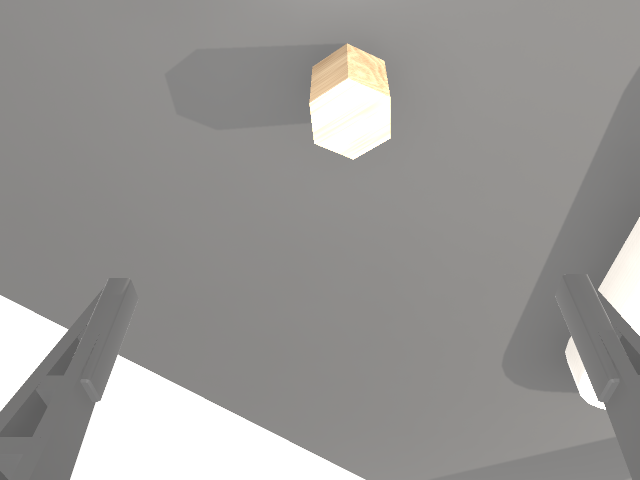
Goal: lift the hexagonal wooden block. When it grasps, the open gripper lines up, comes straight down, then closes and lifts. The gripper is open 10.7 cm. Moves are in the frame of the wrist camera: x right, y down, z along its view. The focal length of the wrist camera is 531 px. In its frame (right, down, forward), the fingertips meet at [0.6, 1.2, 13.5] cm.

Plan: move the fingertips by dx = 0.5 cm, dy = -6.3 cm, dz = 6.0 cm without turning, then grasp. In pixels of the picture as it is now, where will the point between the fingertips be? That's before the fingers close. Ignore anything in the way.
[348, 101]

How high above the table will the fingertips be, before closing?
3.9 cm

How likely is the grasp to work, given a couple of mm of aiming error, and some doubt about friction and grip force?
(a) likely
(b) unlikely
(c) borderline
b

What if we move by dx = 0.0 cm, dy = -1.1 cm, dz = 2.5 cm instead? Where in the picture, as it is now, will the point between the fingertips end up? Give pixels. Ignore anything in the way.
[339, 242]
